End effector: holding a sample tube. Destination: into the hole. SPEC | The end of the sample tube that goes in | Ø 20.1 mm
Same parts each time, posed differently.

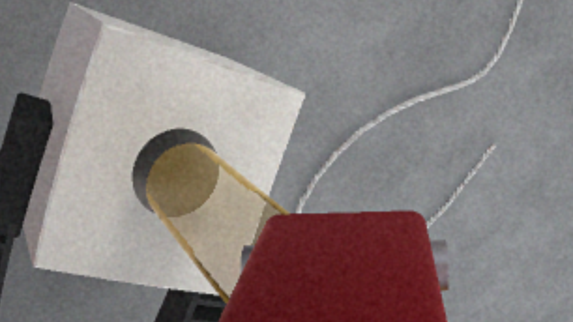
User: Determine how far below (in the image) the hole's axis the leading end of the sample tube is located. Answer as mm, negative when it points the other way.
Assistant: 0.0
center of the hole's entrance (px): [176, 173]
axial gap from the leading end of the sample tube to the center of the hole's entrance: 6.9 mm

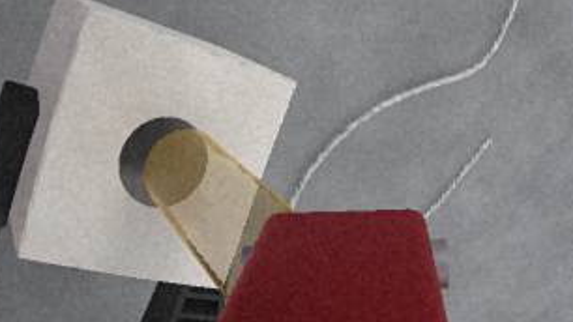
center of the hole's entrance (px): [163, 163]
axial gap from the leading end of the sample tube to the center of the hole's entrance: 5.9 mm
